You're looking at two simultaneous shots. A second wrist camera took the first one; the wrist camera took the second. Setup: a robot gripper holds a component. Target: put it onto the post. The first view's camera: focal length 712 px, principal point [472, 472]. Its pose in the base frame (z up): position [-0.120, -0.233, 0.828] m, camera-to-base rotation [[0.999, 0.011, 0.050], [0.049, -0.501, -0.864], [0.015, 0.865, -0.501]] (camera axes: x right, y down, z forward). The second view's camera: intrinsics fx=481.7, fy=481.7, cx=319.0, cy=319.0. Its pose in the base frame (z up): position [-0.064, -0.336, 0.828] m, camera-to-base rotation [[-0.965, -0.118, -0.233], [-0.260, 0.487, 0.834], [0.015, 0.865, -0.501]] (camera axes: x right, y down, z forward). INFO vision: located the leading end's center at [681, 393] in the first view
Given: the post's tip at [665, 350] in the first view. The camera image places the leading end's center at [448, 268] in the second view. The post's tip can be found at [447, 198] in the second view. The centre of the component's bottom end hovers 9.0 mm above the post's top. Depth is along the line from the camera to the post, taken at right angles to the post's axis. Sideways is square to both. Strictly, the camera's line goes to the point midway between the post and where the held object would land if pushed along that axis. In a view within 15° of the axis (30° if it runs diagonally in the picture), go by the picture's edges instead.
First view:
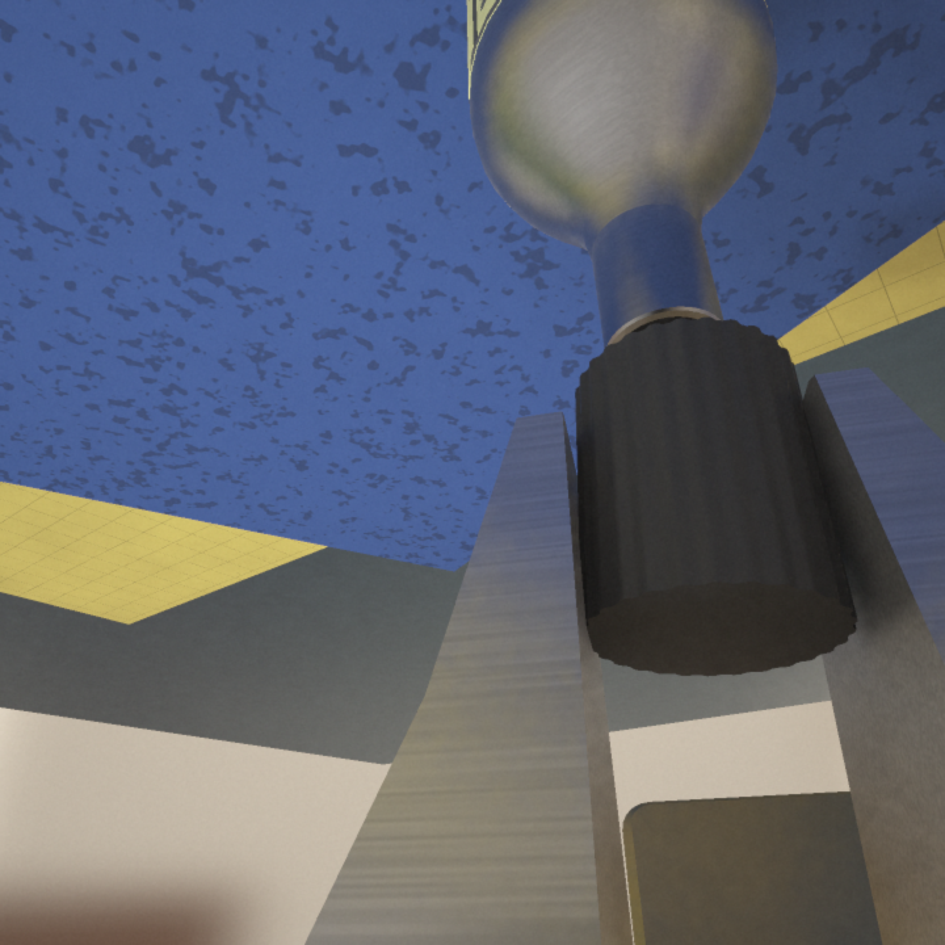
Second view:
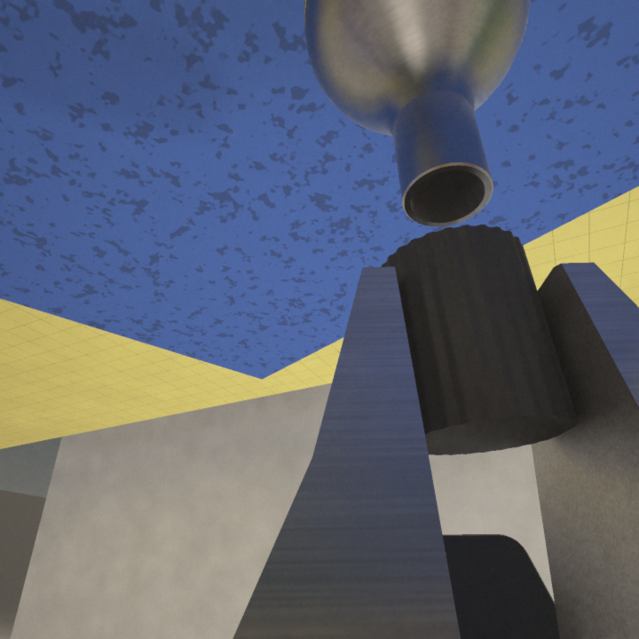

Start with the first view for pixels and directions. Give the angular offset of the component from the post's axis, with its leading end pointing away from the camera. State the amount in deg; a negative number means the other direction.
4

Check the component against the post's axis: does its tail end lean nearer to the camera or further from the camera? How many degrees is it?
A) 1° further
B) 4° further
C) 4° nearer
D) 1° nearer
C

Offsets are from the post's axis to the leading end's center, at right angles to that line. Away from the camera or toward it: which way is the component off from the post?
toward

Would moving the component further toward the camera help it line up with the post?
No

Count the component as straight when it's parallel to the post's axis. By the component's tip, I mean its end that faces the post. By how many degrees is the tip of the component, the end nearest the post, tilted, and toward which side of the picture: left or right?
3° to the right

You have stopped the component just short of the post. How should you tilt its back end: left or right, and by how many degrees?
Right, 3°
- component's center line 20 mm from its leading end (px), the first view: [706, 587]
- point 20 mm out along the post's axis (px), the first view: [698, 517]
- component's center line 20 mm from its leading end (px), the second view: [480, 405]
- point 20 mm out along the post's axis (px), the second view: [471, 319]
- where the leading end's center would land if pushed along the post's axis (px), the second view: [440, 220]
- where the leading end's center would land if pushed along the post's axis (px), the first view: [666, 321]

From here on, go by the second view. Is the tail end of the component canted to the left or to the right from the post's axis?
right

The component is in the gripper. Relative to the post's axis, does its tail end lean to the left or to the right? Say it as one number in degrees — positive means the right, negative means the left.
2

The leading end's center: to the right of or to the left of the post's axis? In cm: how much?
left, 0.2 cm

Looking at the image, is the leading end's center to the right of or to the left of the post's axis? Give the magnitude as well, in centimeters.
left, 0.2 cm
